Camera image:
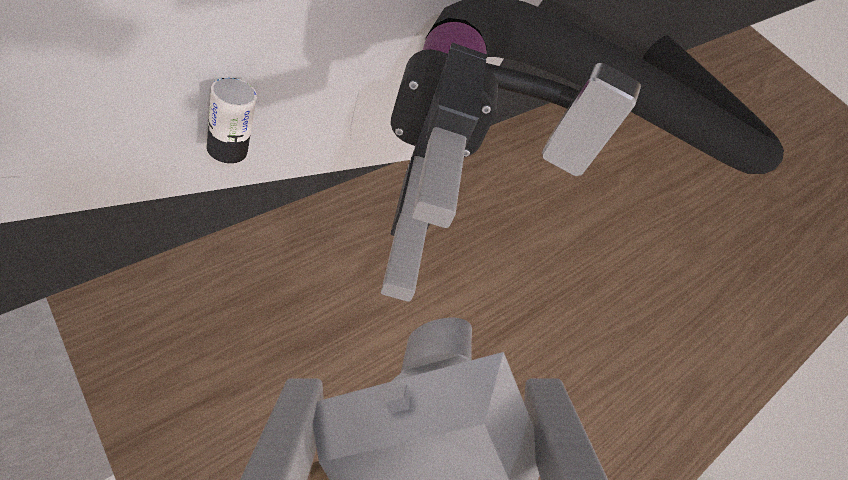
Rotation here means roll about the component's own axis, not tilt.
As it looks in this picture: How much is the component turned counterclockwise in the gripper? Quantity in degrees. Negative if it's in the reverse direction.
22

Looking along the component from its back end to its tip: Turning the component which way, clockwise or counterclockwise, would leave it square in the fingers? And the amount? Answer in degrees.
clockwise, 22 degrees
